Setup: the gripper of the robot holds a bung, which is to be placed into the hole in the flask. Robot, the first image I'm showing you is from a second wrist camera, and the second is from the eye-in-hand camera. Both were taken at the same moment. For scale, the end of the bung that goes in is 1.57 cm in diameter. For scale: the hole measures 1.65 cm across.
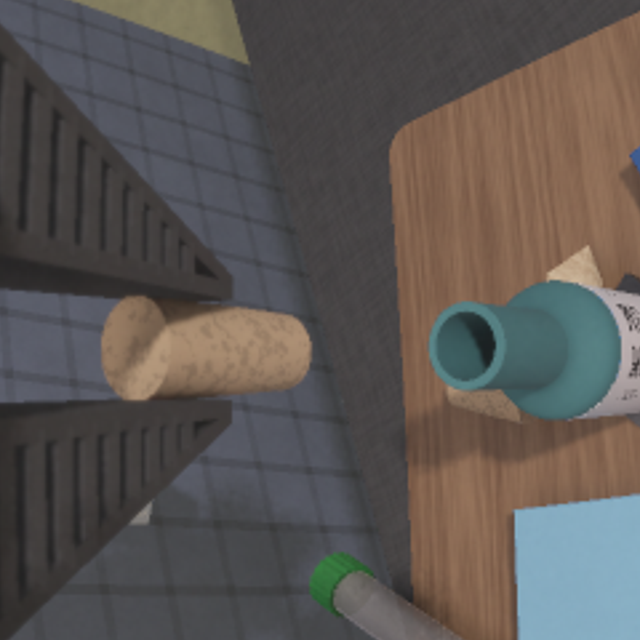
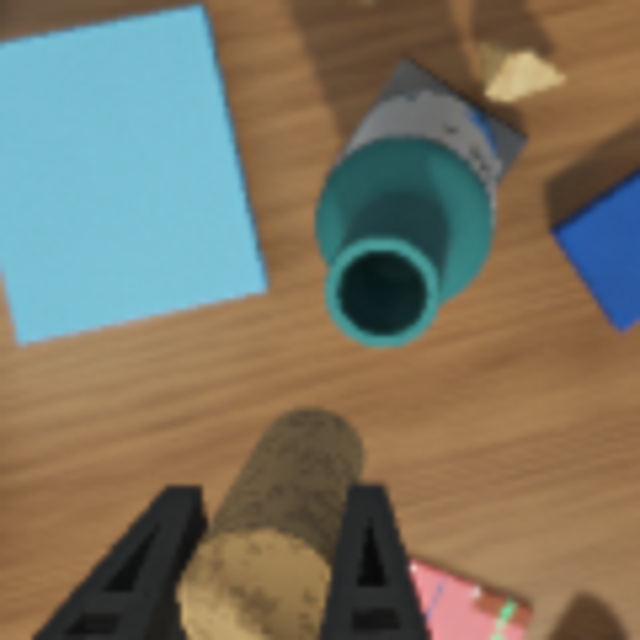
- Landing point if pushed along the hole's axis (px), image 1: (468, 357)
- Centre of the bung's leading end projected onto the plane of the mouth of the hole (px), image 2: (368, 298)
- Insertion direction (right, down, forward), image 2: [-0.02, -0.24, 0.97]
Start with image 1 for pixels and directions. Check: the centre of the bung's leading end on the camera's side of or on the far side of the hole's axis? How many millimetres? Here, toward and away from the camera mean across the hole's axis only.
1.0 mm to the camera's side
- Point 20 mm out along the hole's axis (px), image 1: (419, 344)
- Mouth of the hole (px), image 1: (465, 346)
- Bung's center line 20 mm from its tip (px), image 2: (284, 531)
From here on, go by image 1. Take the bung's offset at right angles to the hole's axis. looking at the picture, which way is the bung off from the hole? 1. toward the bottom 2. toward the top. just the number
1
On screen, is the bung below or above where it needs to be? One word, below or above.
below
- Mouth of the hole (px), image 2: (382, 293)
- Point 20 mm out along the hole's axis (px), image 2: (370, 329)
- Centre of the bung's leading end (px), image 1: (281, 352)
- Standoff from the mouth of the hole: 67.5 mm
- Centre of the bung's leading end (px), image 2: (311, 457)
